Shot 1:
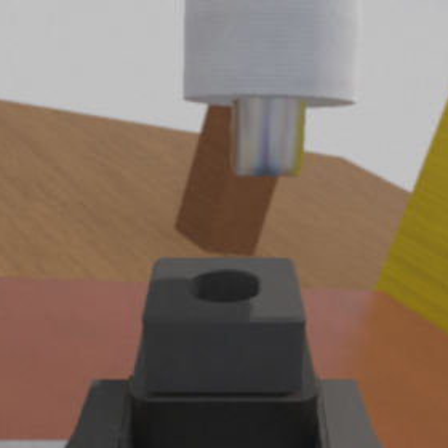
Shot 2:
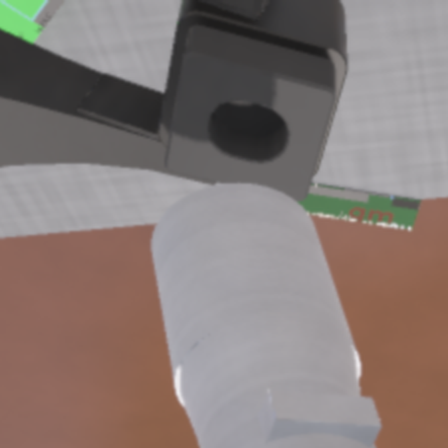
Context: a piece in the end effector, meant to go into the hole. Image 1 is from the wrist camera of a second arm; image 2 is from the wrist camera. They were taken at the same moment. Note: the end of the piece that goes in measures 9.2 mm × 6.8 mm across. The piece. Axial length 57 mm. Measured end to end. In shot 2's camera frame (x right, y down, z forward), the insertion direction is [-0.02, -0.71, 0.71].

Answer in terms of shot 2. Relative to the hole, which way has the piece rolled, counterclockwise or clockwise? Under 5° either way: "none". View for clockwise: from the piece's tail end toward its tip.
none

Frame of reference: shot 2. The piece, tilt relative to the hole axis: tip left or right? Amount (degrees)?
left, 12°

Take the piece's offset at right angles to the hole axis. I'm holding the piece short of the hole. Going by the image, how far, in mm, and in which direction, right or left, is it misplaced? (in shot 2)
1.6 mm, left

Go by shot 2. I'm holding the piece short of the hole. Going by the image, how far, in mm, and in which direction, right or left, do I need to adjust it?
1.6 mm, right

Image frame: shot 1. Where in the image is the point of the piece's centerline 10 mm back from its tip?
[270, 63]

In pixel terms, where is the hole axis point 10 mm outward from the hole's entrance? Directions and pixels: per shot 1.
[224, 186]

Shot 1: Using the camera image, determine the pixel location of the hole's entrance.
[224, 284]

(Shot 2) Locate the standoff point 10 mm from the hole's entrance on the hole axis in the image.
[244, 175]

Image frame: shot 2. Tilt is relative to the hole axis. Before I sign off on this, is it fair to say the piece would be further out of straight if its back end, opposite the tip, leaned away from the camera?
Yes

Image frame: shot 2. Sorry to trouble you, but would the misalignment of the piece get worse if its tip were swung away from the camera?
No

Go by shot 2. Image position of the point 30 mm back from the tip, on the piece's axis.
[273, 395]

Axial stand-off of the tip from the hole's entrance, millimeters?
11.4 mm

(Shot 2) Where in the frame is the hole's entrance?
[248, 132]

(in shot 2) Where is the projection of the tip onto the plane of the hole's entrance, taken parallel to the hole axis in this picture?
[231, 159]

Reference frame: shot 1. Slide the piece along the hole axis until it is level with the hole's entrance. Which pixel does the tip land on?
[263, 288]

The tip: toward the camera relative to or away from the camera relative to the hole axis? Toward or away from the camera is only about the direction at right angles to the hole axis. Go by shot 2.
away

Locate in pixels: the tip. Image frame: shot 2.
[226, 209]

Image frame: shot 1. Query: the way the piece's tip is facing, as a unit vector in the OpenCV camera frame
[-0.03, 0.97, 0.25]

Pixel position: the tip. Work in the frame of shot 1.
[266, 175]

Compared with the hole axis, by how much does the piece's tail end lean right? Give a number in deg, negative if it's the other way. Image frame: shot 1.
+1
